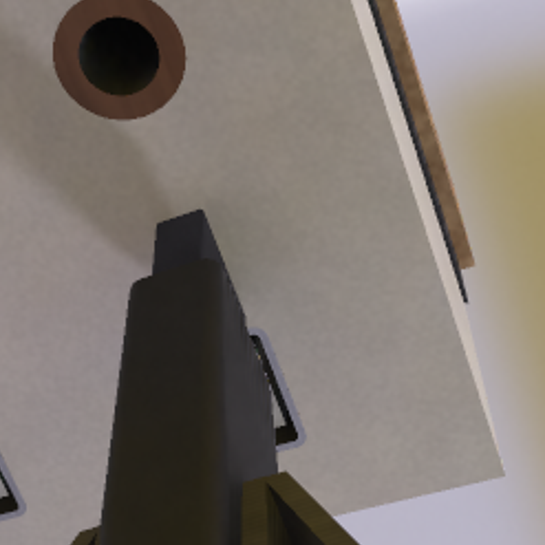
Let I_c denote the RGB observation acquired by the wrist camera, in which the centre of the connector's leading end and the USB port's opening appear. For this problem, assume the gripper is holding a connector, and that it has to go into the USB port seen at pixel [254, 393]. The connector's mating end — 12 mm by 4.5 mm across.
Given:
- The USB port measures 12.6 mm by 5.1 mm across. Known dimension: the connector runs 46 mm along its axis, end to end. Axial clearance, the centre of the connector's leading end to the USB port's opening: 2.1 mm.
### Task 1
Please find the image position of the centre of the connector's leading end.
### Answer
(201, 271)
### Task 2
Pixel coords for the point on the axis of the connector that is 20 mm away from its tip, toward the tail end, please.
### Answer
(200, 393)
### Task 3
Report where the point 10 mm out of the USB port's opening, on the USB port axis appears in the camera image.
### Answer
(249, 456)
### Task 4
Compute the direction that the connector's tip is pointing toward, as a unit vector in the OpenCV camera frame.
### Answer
[0.00, -0.38, 0.92]
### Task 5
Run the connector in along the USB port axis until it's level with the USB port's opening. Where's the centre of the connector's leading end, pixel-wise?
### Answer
(203, 260)
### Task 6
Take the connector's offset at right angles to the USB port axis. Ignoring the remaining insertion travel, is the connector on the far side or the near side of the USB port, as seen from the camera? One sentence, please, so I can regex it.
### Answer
It is on the near side.
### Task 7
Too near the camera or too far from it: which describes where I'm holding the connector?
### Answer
Too near the camera.
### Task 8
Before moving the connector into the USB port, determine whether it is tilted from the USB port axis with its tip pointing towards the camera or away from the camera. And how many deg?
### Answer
1 deg away
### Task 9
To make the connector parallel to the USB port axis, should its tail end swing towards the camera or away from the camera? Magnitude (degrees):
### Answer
1 deg away
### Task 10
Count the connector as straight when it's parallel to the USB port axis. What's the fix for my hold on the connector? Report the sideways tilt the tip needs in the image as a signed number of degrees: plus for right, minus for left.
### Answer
5°
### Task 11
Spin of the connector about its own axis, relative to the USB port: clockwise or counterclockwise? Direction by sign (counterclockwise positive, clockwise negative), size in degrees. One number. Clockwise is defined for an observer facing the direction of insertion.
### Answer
0
